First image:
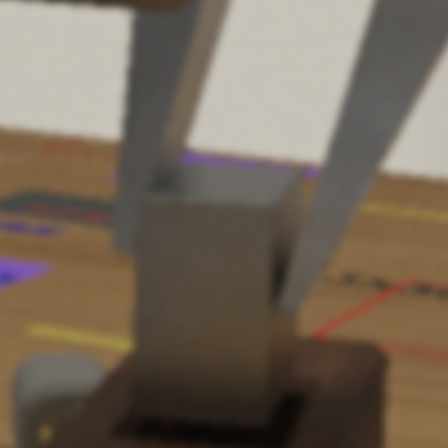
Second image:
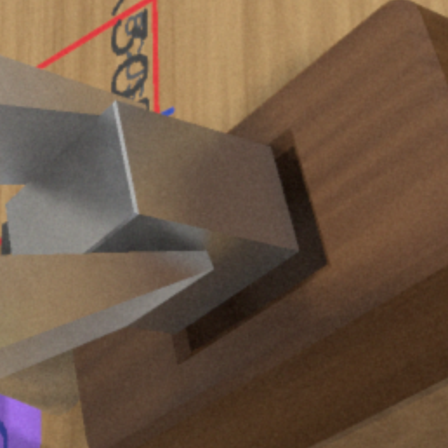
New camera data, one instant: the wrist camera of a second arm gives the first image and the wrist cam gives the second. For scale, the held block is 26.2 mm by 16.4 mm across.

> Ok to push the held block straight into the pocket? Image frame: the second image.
Yes. It's lined up and straight, so push it straight in.
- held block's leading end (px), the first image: [217, 392]
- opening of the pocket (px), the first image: [221, 406]
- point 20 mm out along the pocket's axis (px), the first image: [227, 253]
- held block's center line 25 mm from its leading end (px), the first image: [225, 200]
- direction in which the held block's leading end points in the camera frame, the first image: [-0.05, 0.98, 0.20]
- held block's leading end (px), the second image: [223, 243]
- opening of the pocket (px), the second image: [232, 249]
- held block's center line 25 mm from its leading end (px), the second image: [79, 211]
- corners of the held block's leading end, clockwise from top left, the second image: [156, 236], [272, 147], [301, 251], [176, 334]
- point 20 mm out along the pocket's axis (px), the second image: [121, 225]
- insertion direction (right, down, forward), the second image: [0.79, 0.18, 0.58]
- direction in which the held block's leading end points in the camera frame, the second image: [0.79, 0.18, 0.58]
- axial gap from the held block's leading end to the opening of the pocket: 1.7 mm
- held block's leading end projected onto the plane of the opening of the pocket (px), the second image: [232, 245]
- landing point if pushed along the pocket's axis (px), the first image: [217, 405]

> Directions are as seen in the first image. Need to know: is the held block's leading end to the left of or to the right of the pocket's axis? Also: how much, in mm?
left, 0.6 mm
